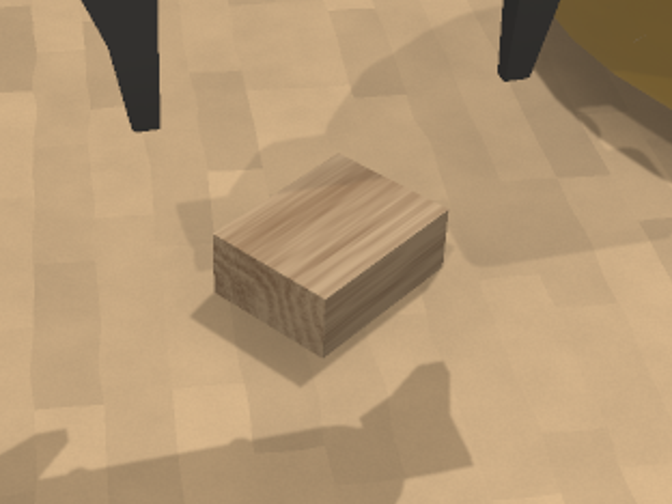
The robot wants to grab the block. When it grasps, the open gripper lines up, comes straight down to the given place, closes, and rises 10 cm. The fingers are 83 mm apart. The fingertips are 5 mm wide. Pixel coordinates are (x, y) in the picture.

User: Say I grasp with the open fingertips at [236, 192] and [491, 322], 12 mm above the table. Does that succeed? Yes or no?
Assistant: Yes
